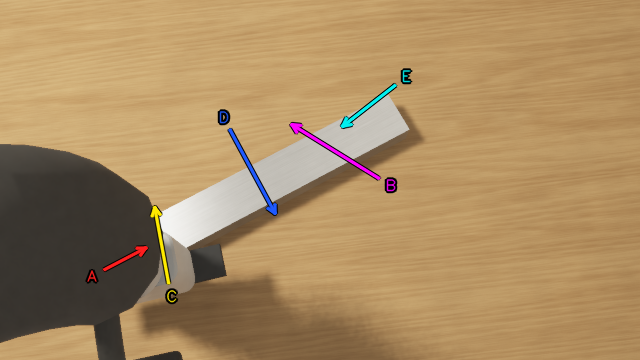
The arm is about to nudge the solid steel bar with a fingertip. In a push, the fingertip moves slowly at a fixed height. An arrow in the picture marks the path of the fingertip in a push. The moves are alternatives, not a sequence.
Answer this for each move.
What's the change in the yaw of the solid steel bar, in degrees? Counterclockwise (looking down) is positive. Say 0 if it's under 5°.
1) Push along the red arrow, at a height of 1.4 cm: 0
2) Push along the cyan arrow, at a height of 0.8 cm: 0
